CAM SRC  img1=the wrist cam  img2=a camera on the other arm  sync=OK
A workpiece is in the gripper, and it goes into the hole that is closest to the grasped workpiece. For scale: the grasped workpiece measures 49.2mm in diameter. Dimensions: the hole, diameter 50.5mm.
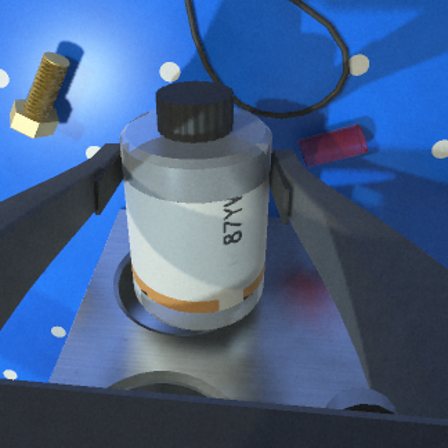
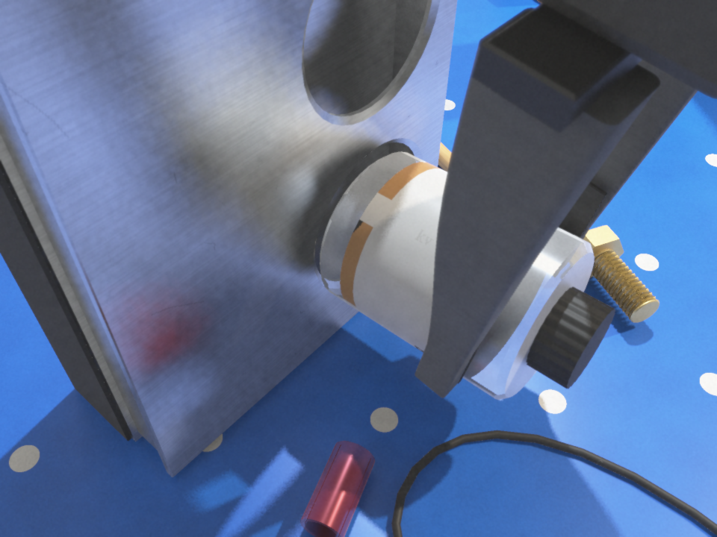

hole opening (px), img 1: [181, 276]
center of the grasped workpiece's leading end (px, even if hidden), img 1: [198, 278]
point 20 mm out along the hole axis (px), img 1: [181, 236]
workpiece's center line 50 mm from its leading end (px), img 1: [195, 163]
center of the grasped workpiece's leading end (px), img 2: [368, 222]
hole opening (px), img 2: [371, 216]
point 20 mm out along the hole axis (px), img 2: [420, 245]
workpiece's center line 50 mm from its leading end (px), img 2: [507, 301]
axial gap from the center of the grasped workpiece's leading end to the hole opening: 4.3 mm
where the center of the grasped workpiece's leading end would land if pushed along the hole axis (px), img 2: [358, 216]
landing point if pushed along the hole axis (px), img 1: [198, 287]
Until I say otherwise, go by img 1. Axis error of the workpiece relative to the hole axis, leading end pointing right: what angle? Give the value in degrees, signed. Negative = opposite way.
2
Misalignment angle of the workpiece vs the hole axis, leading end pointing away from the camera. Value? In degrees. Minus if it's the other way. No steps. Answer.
1
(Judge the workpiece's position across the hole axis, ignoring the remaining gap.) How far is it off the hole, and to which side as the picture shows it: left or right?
6.5 mm to the right
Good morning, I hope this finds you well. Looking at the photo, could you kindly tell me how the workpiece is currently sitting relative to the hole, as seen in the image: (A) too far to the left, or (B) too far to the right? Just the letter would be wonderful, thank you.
B
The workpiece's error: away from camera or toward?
Toward the camera.
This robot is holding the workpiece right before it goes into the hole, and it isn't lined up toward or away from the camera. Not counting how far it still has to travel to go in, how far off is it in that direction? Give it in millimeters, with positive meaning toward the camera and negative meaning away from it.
+5.2 mm
